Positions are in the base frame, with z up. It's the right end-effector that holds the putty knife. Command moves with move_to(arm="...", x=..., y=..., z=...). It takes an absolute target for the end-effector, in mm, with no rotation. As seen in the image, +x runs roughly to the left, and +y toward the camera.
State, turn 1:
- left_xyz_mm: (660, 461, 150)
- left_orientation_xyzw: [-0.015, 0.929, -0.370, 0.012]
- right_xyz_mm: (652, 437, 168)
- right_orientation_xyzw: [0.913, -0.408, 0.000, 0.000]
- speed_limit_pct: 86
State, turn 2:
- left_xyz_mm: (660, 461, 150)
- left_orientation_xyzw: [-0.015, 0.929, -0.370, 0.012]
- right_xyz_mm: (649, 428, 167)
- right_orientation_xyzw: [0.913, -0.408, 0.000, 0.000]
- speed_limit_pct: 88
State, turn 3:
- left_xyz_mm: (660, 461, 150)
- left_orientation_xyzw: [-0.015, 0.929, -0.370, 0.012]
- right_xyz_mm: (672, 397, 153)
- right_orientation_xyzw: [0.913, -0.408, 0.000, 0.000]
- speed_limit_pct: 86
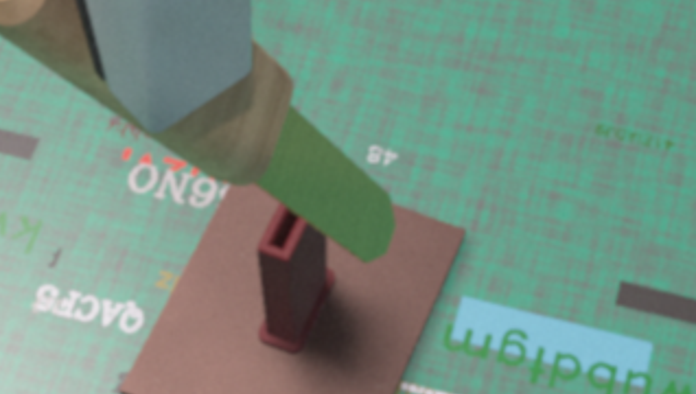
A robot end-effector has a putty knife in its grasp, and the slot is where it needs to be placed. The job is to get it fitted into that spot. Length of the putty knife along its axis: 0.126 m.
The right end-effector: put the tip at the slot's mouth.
move_to(arm="right", x=693, y=384, z=141)

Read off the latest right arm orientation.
[0.913, -0.408, 0.000, 0.000]
